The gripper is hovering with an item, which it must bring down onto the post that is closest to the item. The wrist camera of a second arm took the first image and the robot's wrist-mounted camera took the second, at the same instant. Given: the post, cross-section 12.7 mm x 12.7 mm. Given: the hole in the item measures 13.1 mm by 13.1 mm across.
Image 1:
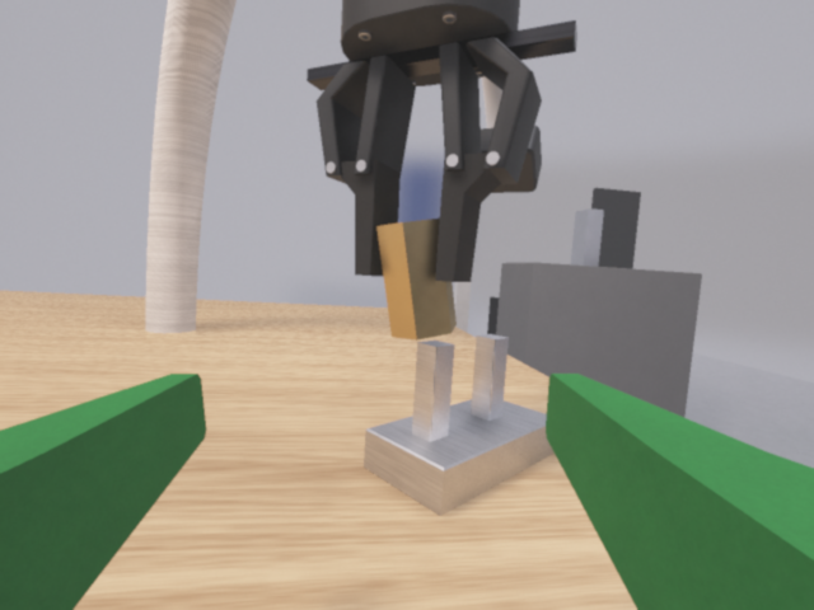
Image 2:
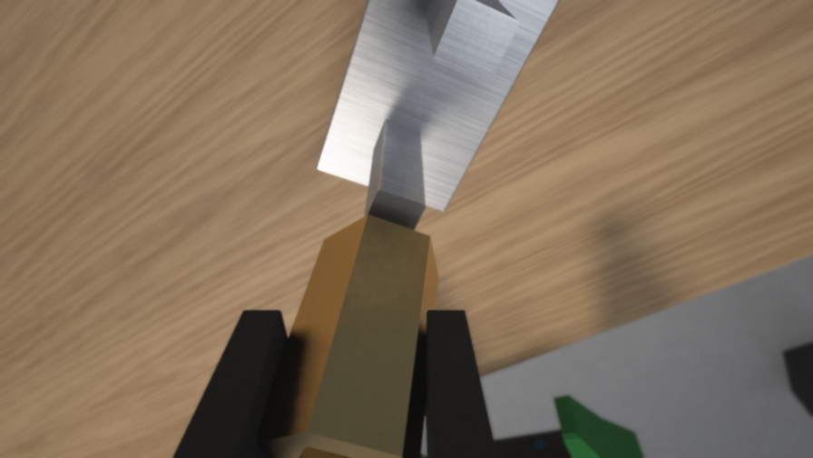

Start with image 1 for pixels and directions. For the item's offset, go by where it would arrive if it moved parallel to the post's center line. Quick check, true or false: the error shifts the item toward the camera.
True
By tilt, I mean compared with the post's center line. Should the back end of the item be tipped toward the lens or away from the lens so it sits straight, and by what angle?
Away from the lens, 5°
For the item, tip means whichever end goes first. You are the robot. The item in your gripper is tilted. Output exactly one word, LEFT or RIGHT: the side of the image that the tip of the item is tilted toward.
RIGHT
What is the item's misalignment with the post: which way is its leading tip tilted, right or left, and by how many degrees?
Right, 10 degrees
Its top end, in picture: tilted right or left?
left
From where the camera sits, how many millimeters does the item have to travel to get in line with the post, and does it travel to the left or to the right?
5 mm, to the right
